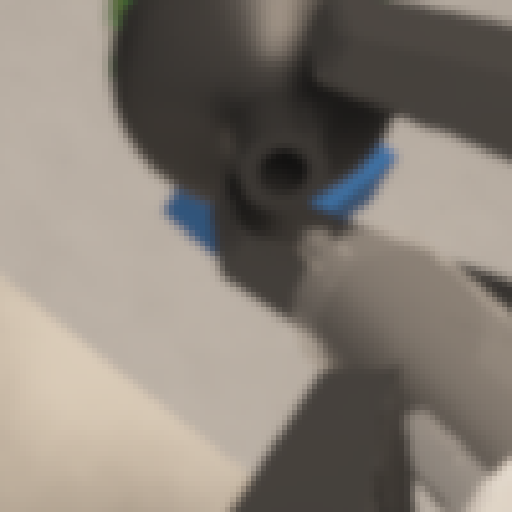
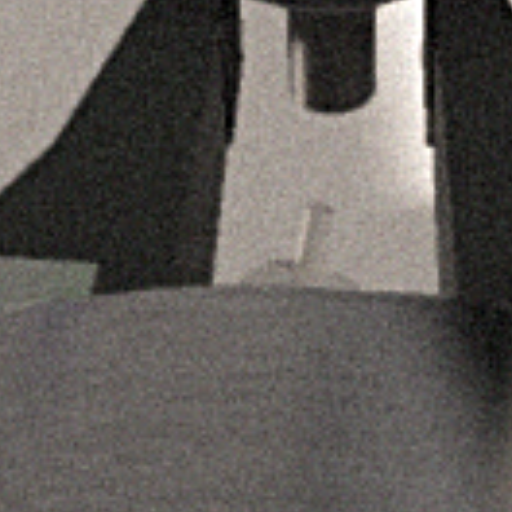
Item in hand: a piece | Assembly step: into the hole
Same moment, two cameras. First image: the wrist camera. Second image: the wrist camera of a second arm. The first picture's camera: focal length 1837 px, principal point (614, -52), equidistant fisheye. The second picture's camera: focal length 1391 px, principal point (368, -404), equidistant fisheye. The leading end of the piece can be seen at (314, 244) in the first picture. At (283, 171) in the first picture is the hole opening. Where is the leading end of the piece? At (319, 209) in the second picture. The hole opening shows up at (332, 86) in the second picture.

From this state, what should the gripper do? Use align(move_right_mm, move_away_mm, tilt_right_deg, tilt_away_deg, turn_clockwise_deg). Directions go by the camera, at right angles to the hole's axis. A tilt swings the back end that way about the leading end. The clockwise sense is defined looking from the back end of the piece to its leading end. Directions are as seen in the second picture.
align(2.1, 0.0, 10, 13, 0)
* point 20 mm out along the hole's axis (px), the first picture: (303, 250)
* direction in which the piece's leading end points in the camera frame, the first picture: [-0.53, -0.27, 0.81]
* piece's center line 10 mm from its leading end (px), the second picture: (309, 267)
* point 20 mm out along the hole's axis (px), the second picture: (334, 198)
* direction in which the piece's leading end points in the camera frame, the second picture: [0.16, -0.98, -0.11]
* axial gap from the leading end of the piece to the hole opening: 21.9 mm
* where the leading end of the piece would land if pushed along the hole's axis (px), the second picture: (316, 87)
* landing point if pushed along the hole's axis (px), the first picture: (291, 158)
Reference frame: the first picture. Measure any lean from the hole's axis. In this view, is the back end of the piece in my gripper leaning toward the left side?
No
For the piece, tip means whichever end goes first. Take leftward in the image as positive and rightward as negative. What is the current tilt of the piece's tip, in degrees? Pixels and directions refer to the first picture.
16°
